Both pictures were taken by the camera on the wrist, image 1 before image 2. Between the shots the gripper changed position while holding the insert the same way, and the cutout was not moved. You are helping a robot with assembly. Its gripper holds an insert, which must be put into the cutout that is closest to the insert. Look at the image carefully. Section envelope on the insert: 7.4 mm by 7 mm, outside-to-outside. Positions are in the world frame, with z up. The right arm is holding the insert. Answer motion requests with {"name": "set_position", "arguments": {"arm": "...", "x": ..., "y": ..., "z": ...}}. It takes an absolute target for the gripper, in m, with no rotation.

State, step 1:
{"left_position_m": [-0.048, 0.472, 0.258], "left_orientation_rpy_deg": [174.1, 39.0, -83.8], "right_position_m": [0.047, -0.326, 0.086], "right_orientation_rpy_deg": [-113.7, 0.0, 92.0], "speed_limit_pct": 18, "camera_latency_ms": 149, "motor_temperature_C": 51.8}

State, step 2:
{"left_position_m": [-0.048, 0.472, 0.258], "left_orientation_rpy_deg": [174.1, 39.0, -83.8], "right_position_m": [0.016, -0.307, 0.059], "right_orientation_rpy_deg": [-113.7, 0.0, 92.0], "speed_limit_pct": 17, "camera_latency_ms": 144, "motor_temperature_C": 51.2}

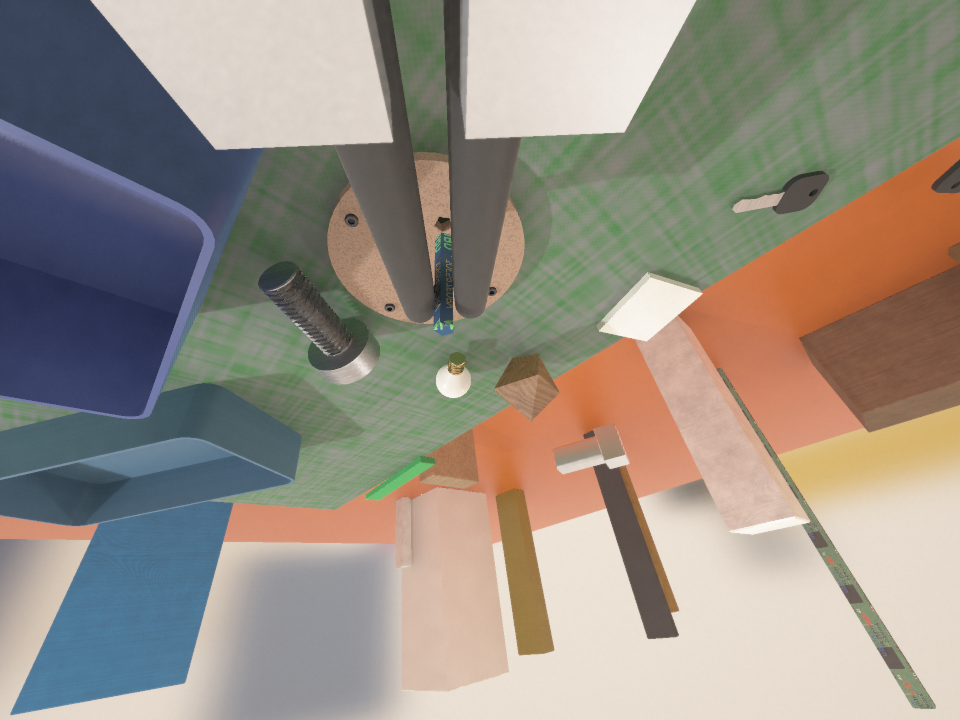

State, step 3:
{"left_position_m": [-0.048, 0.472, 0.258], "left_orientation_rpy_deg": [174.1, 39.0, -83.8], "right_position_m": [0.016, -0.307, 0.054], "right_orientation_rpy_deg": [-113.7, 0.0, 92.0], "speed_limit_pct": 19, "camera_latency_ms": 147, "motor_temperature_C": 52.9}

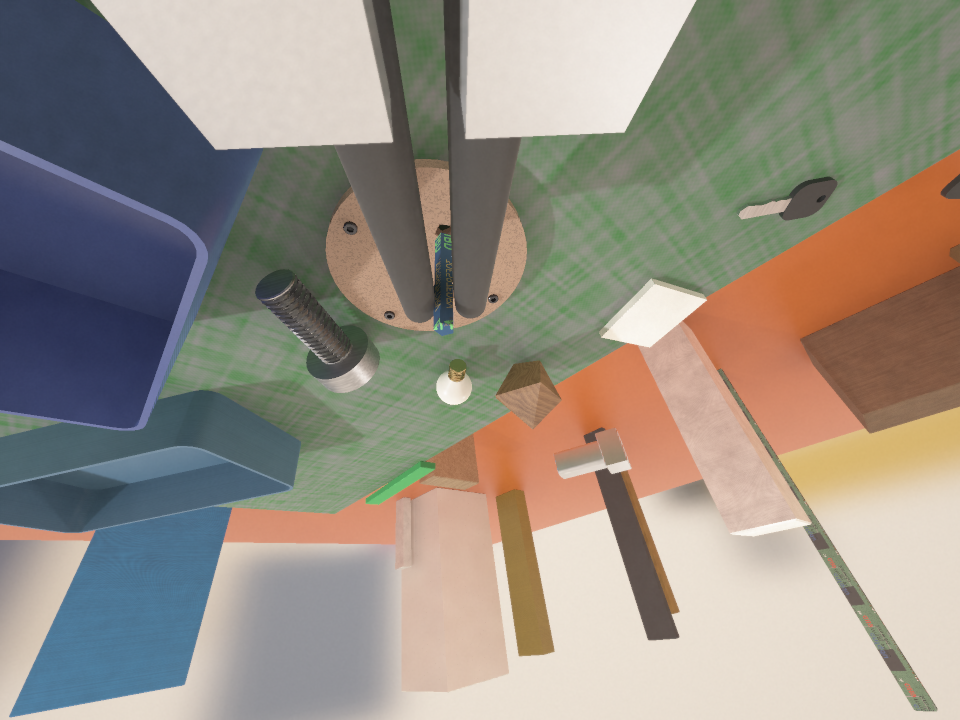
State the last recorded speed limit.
19%
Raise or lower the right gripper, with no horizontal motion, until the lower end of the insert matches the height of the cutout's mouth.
{"name": "set_position", "arguments": {"arm": "right", "x": 0.016, "y": -0.307, "z": 0.044}}
